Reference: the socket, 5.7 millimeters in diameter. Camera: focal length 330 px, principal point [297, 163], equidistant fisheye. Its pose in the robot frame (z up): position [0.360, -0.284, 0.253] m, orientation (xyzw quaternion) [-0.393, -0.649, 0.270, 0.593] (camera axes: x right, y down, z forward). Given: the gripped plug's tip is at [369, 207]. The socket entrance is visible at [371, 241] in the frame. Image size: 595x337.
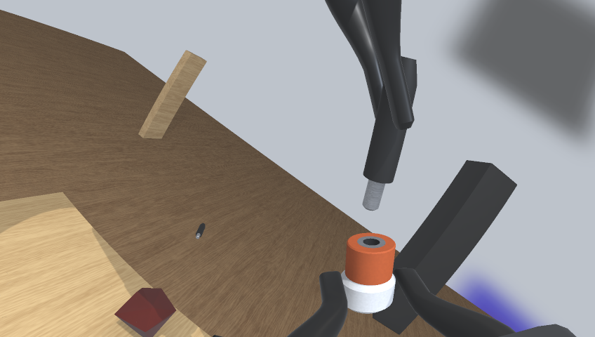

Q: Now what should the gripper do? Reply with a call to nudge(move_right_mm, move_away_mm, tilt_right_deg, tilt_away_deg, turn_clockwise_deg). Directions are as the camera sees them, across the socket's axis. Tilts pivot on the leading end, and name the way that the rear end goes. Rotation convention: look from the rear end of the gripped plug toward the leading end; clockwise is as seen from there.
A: nudge(1.3, -0.5, -11, 8, 0)
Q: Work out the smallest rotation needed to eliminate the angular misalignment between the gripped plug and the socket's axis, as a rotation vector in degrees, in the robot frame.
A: [9, -8, -6]
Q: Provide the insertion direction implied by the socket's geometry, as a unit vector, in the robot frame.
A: [0.00, 0.56, -0.83]
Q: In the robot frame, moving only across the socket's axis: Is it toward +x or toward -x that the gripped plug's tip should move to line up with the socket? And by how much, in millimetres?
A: 1 mm +x
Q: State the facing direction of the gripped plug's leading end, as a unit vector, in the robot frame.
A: [-0.17, 0.42, -0.89]
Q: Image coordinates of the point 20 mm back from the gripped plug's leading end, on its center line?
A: [385, 149]
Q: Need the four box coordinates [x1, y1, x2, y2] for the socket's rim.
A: [362, 238, 379, 245]
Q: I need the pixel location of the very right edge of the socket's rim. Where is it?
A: [379, 242]
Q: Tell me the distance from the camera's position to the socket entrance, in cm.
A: 11.2 cm
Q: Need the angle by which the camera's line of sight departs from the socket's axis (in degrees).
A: 66
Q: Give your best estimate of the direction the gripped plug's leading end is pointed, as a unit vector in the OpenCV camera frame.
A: [-0.15, 0.92, 0.35]
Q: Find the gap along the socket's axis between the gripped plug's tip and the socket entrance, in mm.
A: 12
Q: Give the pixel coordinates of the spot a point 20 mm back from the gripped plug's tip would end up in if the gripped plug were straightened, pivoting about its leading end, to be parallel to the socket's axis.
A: [372, 146]
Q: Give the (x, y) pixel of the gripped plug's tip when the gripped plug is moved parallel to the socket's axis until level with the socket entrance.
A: [367, 241]
